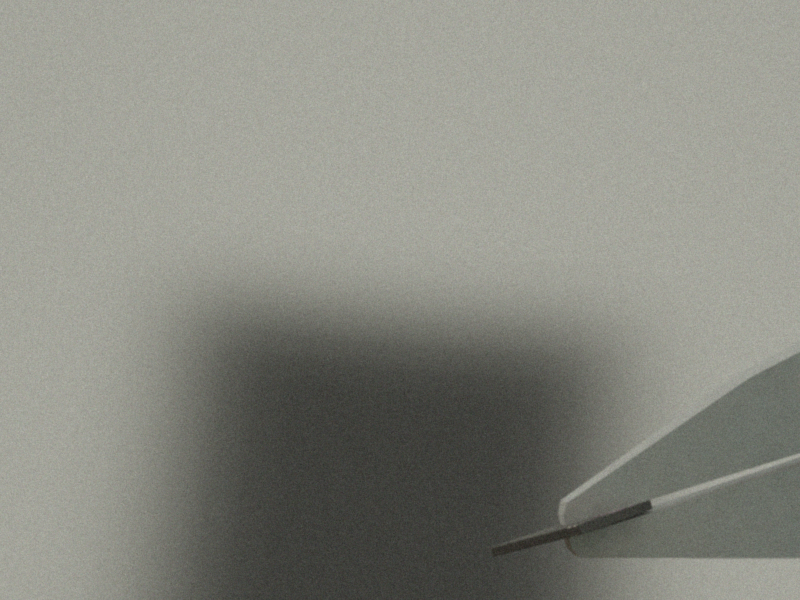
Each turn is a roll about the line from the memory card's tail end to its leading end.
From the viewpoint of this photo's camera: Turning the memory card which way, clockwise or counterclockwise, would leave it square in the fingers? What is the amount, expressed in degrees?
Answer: Clockwise, 8°
